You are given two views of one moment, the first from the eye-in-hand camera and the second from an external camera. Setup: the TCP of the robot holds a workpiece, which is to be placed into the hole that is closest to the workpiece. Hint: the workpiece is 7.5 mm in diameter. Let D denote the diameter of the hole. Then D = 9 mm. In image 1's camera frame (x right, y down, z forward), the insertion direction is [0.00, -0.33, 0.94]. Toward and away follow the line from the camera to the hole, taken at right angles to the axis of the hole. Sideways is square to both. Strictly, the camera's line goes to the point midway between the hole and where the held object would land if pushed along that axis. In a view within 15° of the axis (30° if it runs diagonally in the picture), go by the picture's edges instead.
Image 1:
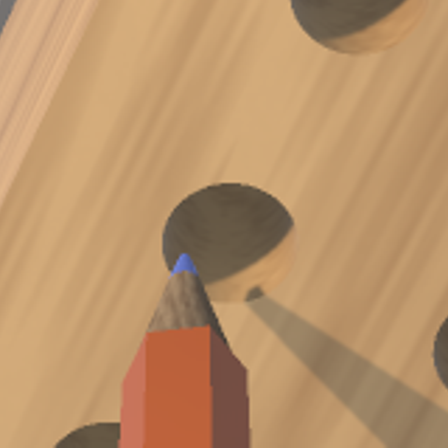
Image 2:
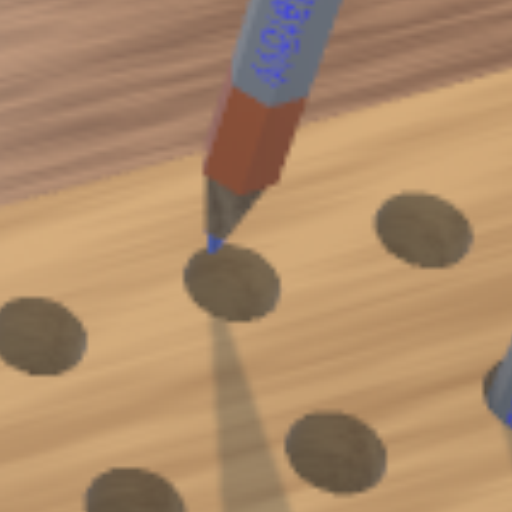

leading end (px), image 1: (184, 258)
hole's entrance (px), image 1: (230, 243)
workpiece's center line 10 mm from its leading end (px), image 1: (184, 344)
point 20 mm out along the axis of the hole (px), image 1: (236, 423)
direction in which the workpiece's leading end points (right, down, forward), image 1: [0.00, -0.33, 0.94]
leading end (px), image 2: (211, 250)
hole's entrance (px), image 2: (232, 282)
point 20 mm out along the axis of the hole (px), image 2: (278, 150)
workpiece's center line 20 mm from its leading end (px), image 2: (256, 117)
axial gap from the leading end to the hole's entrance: 2.0 mm
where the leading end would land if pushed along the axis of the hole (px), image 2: (207, 263)
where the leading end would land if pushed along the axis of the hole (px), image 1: (184, 243)

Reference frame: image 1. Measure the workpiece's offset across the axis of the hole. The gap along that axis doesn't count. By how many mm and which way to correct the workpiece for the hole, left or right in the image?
3.0 mm right

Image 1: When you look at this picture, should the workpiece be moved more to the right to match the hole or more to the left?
right

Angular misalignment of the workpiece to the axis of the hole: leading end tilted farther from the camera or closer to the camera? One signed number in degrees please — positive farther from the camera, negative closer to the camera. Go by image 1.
0

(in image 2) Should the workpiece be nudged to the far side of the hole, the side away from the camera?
No

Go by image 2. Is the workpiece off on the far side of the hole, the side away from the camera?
Yes
